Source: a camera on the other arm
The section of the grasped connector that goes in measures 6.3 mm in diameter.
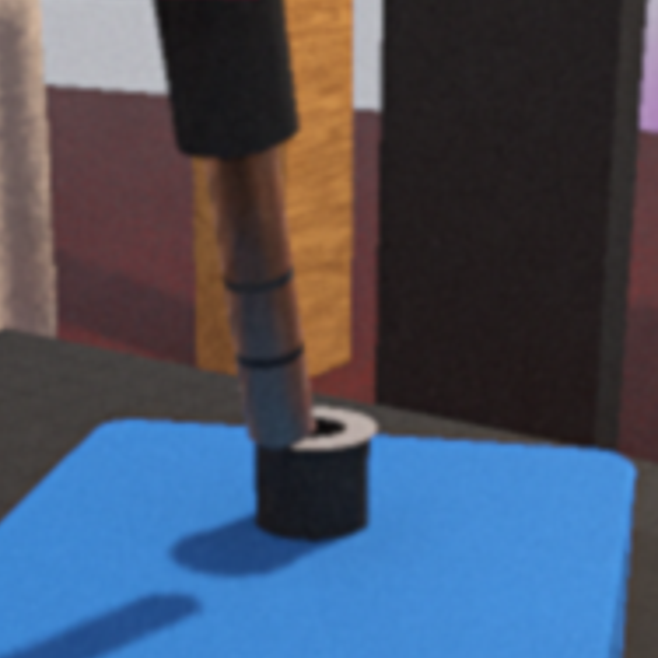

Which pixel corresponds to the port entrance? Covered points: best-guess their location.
(312, 427)
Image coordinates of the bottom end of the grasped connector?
(282, 437)
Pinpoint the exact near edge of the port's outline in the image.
(312, 439)
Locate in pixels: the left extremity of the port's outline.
(276, 427)
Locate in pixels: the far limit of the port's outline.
(311, 417)
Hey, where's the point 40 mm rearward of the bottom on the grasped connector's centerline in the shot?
(221, 21)
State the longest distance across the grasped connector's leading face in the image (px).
47 px
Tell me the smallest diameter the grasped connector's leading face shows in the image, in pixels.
23 px
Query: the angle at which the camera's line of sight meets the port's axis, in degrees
72°
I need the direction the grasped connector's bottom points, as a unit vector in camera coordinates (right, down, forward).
[0.19, 0.85, 0.50]
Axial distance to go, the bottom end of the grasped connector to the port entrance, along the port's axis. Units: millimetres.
2.4 mm
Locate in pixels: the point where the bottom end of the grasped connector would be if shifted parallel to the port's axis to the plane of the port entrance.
(282, 461)
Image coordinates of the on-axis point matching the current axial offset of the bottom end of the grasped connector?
(312, 405)
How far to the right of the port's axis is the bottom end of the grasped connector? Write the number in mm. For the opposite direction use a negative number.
-2.9
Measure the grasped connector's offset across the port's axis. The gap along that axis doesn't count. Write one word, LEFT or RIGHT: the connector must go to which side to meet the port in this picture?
RIGHT
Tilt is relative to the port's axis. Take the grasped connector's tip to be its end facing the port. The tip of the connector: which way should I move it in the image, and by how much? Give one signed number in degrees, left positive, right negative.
7°
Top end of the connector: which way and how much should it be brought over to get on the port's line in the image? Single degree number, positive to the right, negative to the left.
7°
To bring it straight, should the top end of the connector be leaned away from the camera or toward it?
Lean it 11 degrees away from the camera.
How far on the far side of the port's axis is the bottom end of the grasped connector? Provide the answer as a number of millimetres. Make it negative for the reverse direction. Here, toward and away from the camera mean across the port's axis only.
-10.0
